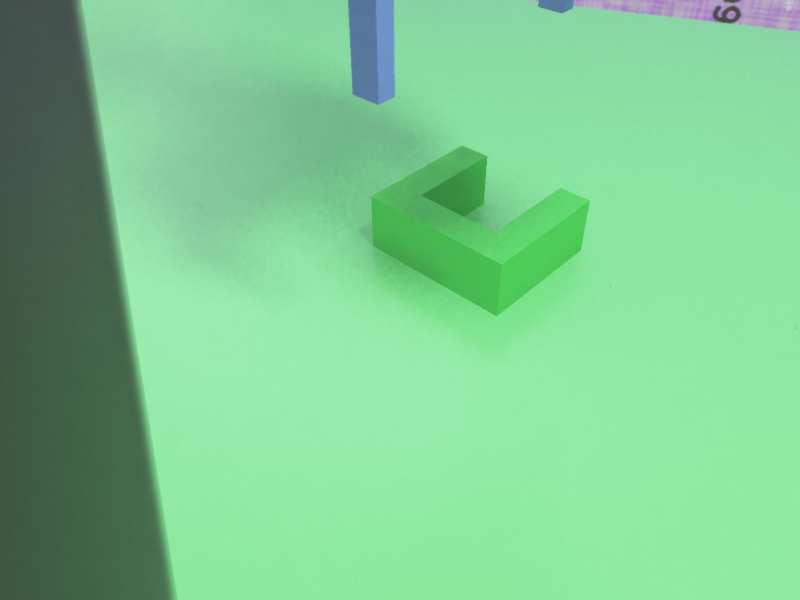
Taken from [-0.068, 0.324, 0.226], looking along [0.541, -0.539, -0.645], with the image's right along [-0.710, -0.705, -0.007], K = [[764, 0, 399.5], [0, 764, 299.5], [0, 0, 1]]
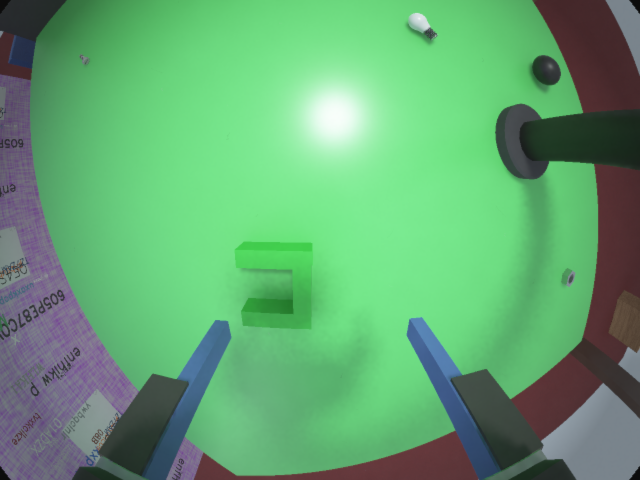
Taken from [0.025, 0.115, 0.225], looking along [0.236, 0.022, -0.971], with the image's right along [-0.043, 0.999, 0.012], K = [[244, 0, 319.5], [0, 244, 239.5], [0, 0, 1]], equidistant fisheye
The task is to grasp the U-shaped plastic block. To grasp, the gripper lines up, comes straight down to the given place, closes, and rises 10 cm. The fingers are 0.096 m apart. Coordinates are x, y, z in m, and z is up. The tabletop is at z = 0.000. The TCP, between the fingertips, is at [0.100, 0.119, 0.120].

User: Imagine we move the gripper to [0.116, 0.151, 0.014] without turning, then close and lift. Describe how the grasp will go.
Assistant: A finger hits the U-shaped plastic block on the way in.

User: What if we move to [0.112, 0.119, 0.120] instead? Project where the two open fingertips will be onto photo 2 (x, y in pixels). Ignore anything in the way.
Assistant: [232, 346] and [403, 344]

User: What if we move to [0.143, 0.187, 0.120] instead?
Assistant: [347, 389] and [477, 367]
